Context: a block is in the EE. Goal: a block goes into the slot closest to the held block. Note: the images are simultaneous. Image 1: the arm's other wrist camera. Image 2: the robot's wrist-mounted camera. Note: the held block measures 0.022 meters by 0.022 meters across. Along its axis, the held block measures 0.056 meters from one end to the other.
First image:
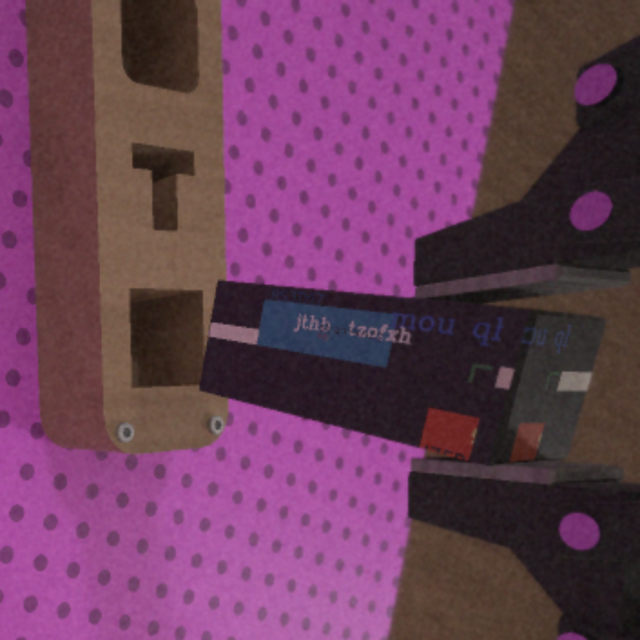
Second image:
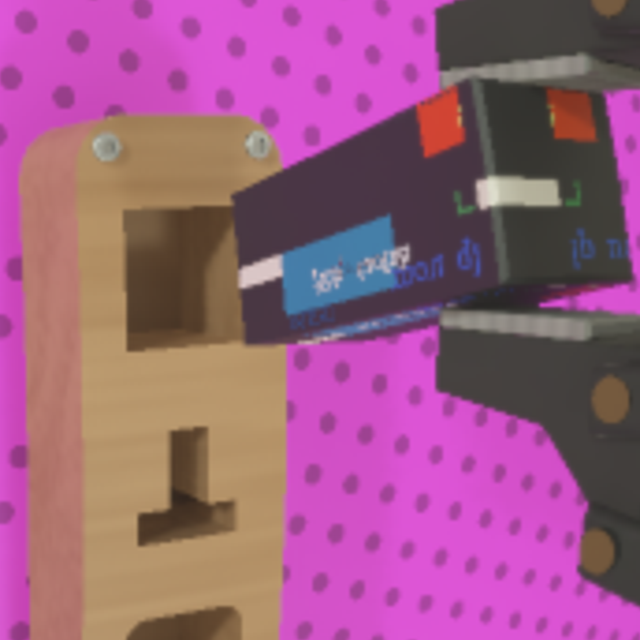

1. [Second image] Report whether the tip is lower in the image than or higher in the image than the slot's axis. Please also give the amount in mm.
Higher, 3 mm
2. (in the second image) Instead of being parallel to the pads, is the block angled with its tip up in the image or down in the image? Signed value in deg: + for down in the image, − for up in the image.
11.9
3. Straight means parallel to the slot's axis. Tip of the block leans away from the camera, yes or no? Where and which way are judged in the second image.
Yes
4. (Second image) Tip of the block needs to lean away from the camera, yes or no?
No
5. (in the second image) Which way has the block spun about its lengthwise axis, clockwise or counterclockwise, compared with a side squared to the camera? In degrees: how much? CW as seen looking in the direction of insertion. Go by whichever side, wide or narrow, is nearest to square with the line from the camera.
Clockwise, 14.3°
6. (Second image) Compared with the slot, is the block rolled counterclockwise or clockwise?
Clockwise
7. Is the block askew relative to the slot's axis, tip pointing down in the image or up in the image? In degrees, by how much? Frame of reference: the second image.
Down, 11.9°
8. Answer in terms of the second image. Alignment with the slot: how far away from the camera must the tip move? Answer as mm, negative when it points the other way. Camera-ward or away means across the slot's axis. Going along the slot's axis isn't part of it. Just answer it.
-4
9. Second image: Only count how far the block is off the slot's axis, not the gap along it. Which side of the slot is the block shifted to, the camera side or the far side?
The far side, 4 mm.
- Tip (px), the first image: (243, 337)
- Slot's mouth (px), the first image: (168, 338)
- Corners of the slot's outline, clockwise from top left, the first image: (129, 287), (202, 290), (204, 385), (131, 388)
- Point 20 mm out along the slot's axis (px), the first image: (233, 331)
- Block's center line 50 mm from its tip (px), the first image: (506, 382)
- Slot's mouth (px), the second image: (187, 277)
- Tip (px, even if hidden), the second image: (298, 270)
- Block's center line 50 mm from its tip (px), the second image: (524, 193)
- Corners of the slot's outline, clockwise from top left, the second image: (122, 209), (243, 204), (246, 341), (126, 352)
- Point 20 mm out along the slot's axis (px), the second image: (249, 283)
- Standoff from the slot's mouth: 27 mm
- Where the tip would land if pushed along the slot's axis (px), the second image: (211, 263)
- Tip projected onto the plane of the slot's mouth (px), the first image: (153, 346)
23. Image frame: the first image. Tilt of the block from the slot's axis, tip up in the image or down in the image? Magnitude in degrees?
Up, 12.1°
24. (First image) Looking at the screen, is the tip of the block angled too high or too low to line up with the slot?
Too high
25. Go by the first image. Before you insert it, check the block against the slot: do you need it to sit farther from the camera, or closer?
Farther
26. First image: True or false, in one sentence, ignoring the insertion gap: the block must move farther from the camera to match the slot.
True, it must move farther from the camera.
